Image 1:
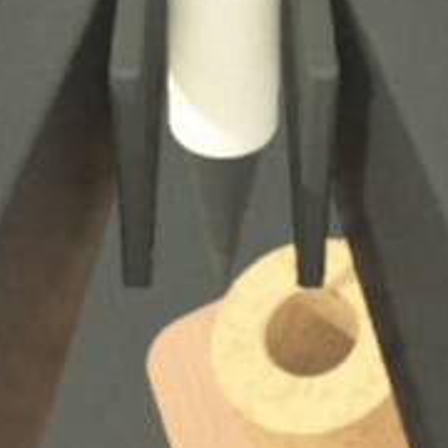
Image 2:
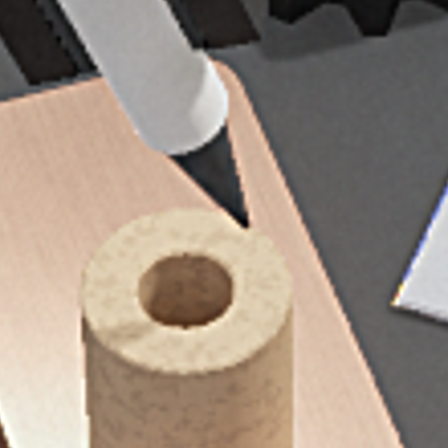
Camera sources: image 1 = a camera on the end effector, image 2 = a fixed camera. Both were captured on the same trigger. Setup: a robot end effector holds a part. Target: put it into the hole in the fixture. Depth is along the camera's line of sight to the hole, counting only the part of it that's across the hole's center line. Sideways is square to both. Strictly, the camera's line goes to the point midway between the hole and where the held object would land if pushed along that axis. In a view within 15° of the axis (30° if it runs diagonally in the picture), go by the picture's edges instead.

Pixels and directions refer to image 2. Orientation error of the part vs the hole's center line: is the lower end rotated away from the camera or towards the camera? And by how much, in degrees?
Away, 7°
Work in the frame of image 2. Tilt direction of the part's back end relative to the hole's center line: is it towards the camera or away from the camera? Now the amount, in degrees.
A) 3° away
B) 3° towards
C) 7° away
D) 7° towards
D
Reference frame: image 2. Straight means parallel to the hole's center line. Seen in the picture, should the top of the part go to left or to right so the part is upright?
right
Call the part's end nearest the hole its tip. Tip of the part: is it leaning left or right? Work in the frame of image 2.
Right.
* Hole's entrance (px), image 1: (310, 328)
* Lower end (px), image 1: (224, 281)
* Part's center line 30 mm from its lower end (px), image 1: (224, 89)
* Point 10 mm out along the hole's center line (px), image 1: (290, 284)
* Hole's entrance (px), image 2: (185, 288)
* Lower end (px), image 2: (246, 225)
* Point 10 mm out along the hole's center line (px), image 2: (184, 236)
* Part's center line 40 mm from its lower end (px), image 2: (143, 46)
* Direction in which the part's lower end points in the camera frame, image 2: [0.33, 0.50, 0.80]
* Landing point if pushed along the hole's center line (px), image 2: (246, 290)
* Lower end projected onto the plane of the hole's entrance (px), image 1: (252, 336)
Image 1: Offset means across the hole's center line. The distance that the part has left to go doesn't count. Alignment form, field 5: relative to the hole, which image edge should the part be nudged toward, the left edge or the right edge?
Right edge
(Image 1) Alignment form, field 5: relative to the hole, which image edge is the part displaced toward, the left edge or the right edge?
Left edge
